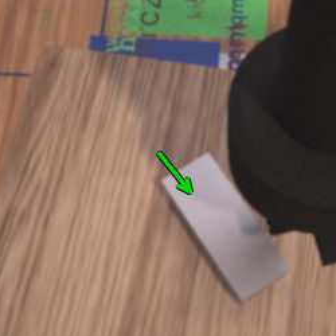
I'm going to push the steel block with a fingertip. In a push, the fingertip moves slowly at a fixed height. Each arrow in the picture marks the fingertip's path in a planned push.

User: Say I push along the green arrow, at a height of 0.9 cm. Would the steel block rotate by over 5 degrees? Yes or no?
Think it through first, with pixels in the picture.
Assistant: The push goes from [159, 153] to [189, 191].
In the picture, it goes mostly down.
The center of mass is at [224, 230].
The push's line passes through the center of mass.
Pushing down, through the center of mass, slides it with almost no turn.
Answer: No
